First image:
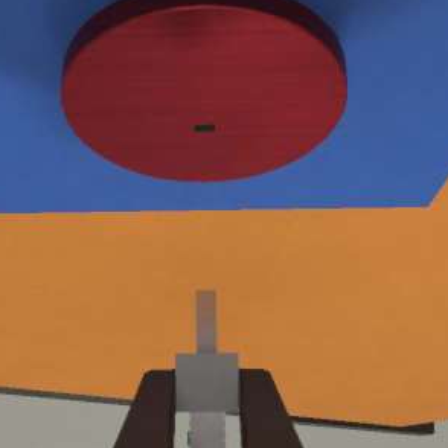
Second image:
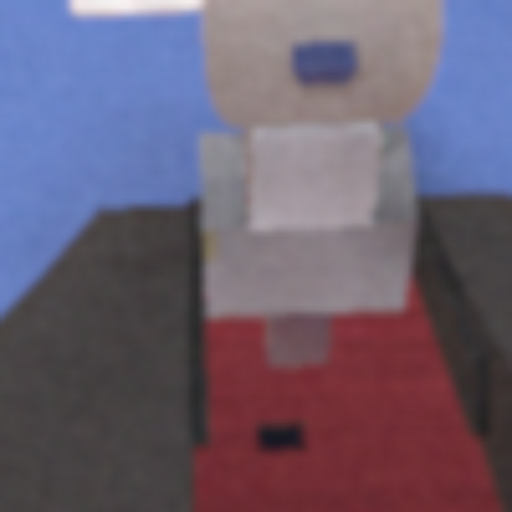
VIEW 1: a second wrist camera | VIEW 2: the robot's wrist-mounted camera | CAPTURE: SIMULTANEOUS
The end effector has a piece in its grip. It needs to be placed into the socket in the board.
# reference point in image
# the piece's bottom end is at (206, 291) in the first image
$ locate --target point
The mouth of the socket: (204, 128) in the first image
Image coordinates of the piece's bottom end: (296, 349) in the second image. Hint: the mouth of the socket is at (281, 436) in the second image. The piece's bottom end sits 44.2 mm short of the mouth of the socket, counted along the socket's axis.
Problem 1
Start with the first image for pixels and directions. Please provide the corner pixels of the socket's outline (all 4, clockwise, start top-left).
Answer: (193, 124), (214, 124), (214, 131), (194, 132)
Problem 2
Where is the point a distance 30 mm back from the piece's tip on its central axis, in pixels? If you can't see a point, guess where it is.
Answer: (207, 414)
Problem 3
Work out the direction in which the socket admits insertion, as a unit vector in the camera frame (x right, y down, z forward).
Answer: [-0.01, -0.98, 0.22]
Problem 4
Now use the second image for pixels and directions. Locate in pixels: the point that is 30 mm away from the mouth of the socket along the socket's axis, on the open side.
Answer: (290, 382)
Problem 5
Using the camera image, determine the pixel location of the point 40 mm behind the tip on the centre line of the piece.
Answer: (311, 92)
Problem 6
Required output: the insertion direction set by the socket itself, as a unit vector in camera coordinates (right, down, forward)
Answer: [0.02, 0.35, 0.94]
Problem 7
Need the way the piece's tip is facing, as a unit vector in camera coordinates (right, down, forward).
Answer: [0.03, 0.54, 0.84]
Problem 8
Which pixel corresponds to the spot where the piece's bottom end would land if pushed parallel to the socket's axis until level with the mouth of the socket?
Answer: (281, 436)
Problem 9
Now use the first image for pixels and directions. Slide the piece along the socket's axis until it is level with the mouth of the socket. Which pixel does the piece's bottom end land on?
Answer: (204, 128)
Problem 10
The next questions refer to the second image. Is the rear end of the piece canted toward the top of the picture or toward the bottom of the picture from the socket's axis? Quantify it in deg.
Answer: Up, 12°
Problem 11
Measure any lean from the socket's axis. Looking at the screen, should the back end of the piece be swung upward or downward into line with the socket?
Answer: downward
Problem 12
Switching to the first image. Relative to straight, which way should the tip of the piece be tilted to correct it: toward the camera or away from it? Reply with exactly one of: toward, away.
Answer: away
